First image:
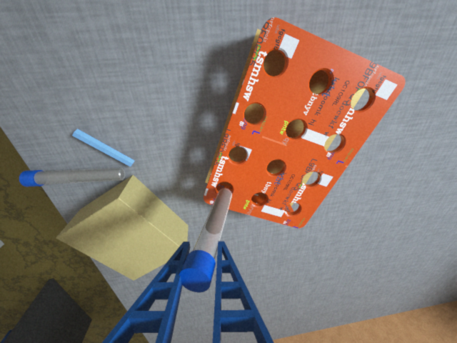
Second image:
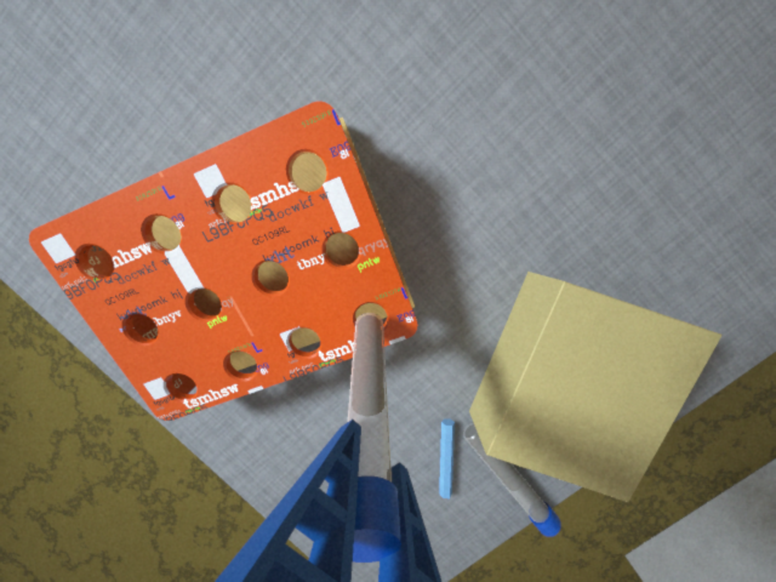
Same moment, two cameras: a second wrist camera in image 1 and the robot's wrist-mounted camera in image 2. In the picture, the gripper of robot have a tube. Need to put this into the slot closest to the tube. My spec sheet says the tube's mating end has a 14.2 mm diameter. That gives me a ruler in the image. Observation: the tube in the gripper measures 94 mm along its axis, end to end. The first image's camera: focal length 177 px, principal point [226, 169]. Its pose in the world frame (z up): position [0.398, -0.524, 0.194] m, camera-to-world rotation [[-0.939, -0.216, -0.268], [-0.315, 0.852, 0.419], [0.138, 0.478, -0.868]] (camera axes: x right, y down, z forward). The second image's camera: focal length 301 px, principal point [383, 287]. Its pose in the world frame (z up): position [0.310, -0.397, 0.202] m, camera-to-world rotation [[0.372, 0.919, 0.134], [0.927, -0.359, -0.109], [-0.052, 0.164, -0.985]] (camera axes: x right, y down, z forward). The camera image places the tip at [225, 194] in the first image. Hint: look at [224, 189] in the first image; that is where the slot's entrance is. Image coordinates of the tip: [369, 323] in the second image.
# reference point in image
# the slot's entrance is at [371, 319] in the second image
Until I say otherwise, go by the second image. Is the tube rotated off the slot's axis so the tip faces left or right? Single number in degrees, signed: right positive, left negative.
-3
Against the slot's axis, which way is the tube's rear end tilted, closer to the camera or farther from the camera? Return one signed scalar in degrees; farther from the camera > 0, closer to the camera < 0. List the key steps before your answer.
If it were straight, the tube would be seen about 24° from end-on
It's seen about 35° from end-on
Its rear end leans 35 - 24 = 11° farther from the camera, so its tip points closer to the camera
So: 11
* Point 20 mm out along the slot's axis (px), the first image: [224, 201]
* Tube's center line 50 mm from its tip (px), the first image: [213, 225]
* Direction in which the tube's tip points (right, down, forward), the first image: [0.16, -0.34, 0.92]
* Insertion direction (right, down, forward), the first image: [0.00, -0.44, 0.90]
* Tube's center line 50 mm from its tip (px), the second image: [368, 400]
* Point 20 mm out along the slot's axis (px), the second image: [369, 335]
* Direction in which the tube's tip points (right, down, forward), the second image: [-0.03, -0.47, 0.88]
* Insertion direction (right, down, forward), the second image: [0.00, -0.29, 0.96]
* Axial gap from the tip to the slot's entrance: 7.4 mm
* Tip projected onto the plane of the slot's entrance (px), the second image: [370, 317]
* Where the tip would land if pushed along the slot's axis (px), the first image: [225, 190]
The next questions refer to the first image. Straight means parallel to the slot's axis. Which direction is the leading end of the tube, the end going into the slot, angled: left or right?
right
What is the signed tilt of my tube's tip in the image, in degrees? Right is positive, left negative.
10°
